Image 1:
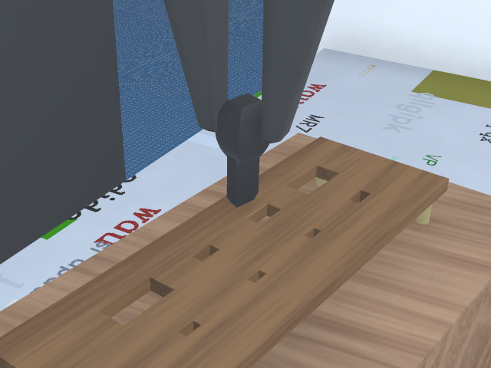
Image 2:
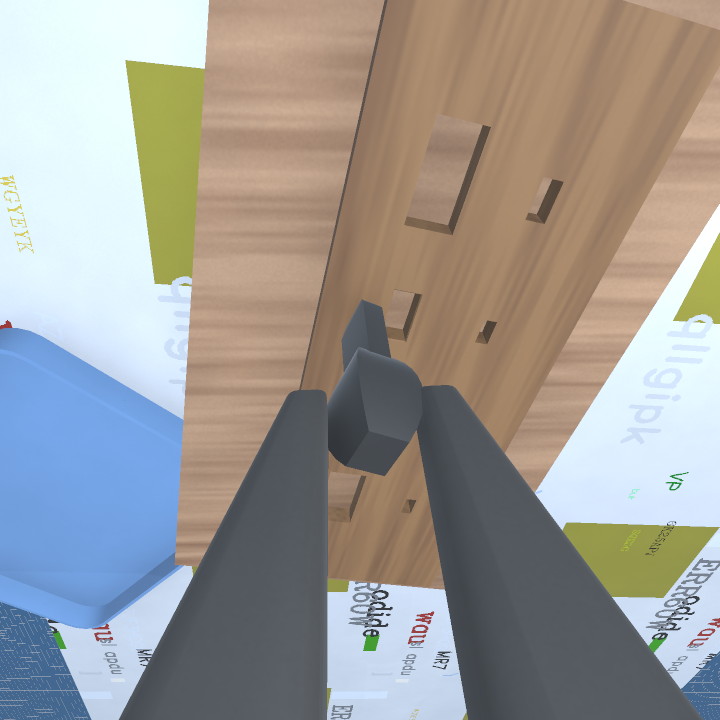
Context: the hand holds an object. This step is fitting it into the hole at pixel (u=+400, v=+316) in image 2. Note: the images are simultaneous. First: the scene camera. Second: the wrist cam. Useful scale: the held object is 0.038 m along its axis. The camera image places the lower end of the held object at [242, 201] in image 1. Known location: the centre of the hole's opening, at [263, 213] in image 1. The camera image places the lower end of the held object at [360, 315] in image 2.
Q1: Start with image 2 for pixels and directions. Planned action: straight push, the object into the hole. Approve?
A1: Not yet. Swing the object's tail end 2 degrees towards the camera, pivoting on its tip. Turn it 11 degrees counterclockwise, as seen from its tail end. Move the object 8.2 mm right and 2.6 mm away from the camera. Then push it straight in.
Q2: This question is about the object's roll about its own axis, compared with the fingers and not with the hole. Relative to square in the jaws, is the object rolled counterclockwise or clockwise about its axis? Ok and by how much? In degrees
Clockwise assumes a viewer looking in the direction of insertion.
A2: 25 degrees clockwise
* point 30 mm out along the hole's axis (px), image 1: [266, 132]
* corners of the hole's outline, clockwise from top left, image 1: [246, 217], [267, 203], [281, 208], [260, 223]
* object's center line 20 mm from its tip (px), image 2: [367, 378]
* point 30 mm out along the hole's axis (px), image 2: [418, 411]
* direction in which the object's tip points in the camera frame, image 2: [-0.07, -0.62, 0.78]
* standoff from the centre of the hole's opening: 1.6 mm
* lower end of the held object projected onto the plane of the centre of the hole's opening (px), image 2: [360, 311]
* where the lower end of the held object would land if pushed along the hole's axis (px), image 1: [242, 205]
